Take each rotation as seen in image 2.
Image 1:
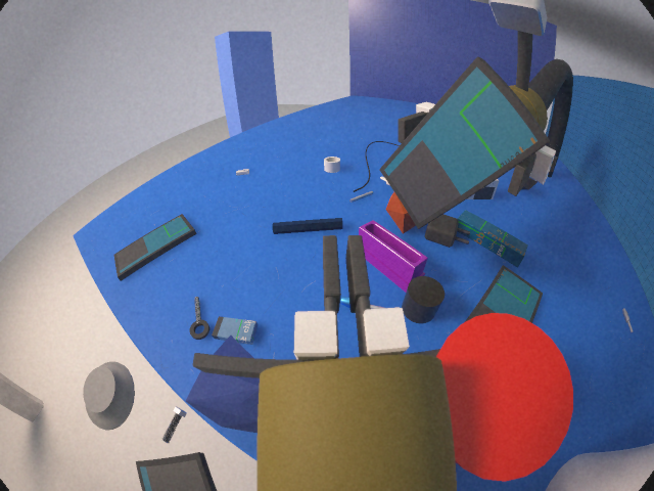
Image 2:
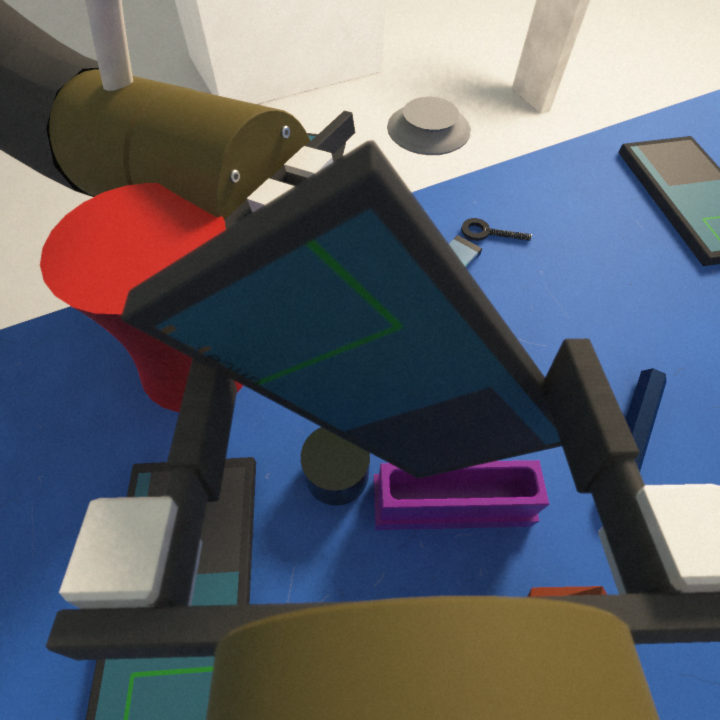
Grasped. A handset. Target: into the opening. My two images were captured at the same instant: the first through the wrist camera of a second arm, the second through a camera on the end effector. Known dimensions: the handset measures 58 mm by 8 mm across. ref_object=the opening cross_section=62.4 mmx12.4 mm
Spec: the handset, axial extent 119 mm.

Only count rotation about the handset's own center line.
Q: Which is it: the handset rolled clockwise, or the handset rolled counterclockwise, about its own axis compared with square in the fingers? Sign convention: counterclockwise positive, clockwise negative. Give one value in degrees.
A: 0
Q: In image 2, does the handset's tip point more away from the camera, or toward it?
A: Away
